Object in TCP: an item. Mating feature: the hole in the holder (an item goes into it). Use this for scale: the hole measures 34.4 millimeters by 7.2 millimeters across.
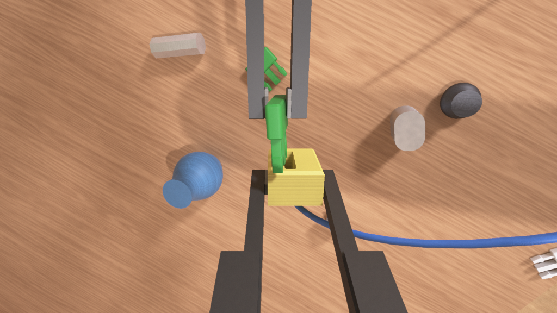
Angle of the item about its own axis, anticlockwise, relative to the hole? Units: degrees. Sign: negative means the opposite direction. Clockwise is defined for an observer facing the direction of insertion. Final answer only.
-8

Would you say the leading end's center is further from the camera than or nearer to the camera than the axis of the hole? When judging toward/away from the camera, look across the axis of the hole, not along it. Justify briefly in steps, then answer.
Leading end at (280, 164), hole at (289, 159)
Gap along the axis ≈ 2.1 mm
Pushed straight in, it lands at (280, 167)
Its miss has a component of 7.9 px nearer to the camera
Scale that way ≈ 0.55 px/mm
Offset = 7.9 / 0.55 = 14.4 mm
Answer: Nearer

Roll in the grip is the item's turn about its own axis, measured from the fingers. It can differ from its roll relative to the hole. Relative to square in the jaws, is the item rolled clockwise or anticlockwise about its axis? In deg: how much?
Clockwise, 10 deg

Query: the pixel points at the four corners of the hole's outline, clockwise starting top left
(282, 151), (292, 151), (296, 169), (284, 169)

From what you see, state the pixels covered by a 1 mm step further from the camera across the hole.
0.5
